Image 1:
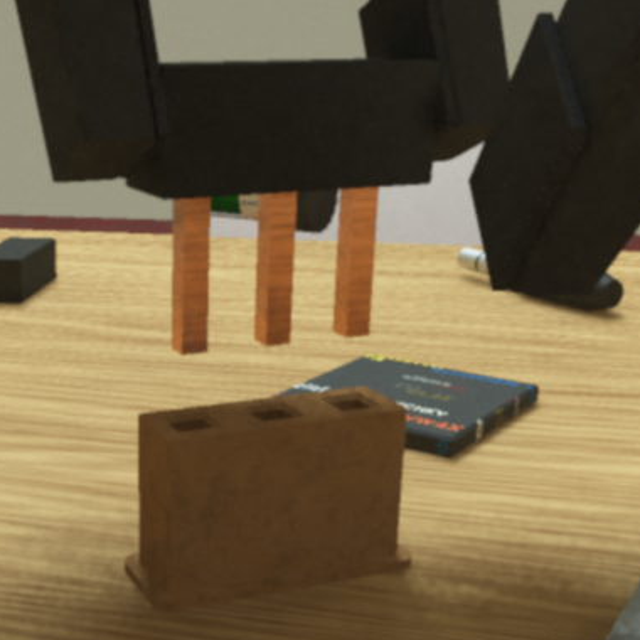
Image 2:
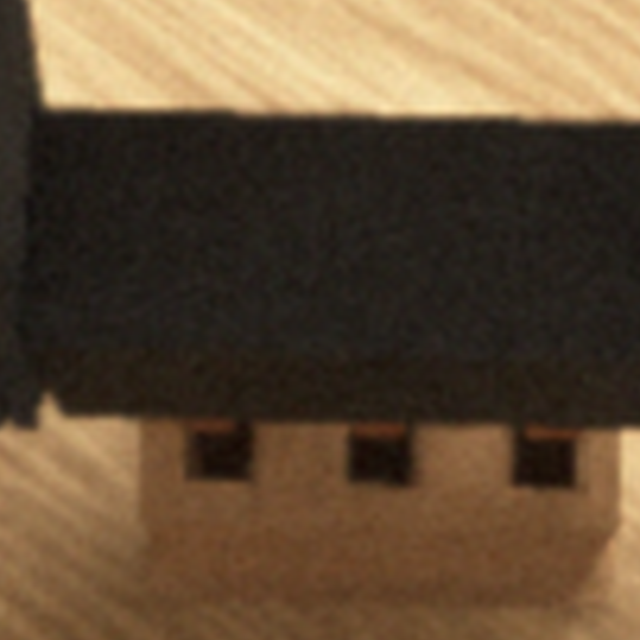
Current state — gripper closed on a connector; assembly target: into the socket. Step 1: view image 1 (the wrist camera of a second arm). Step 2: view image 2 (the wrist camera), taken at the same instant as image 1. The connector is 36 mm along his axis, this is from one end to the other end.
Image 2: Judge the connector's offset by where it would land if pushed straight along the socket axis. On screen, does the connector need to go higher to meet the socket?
No
